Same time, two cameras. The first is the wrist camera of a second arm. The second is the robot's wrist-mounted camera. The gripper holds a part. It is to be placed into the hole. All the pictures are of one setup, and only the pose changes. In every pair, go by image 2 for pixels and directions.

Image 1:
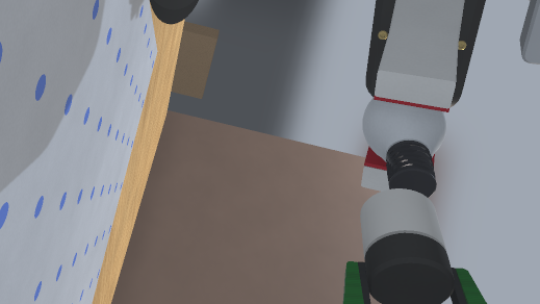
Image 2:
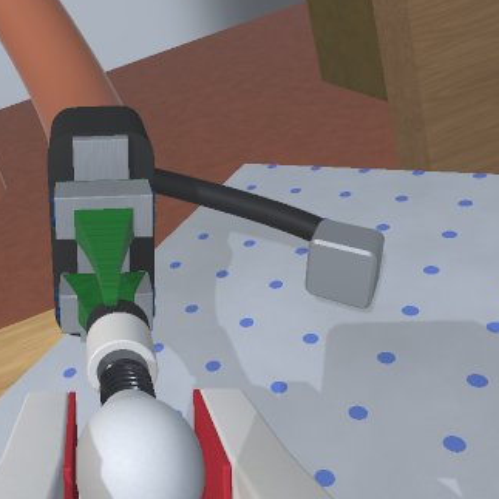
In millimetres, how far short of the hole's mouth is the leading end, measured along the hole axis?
12.0 mm

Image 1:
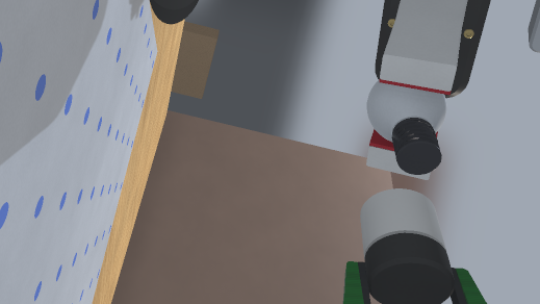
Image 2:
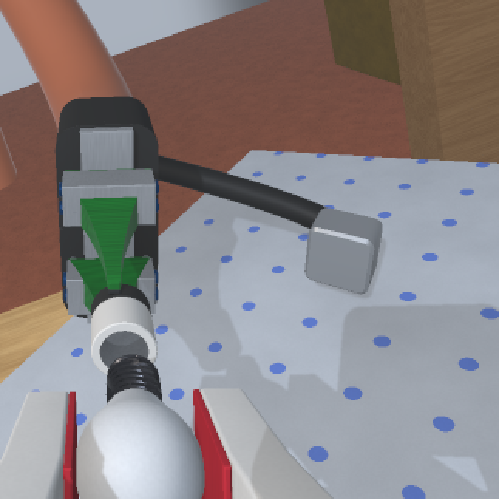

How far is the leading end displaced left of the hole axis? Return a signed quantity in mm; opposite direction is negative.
-1.7

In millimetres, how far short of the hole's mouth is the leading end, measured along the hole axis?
23.5 mm

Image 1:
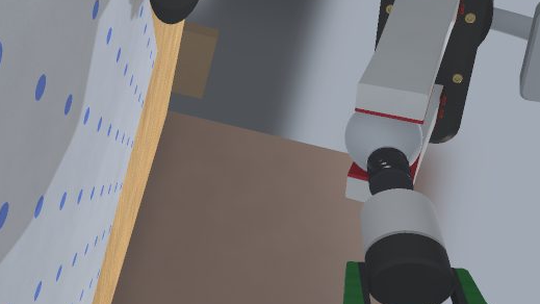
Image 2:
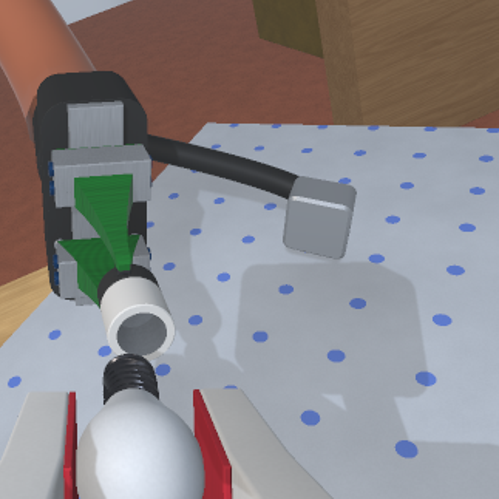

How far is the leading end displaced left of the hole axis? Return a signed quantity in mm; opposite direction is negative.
6.6

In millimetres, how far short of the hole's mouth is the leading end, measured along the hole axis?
18.3 mm

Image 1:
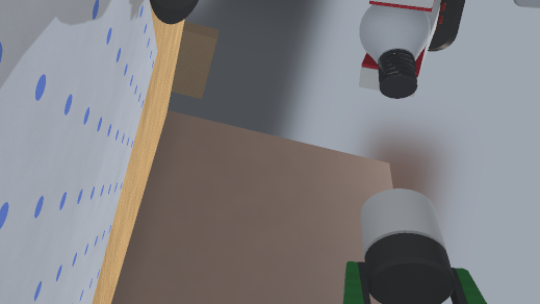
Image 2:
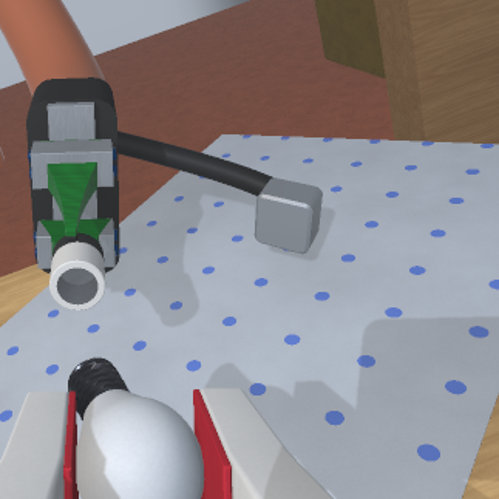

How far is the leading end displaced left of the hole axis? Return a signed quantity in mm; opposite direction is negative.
-4.4

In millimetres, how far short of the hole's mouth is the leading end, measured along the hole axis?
59.9 mm
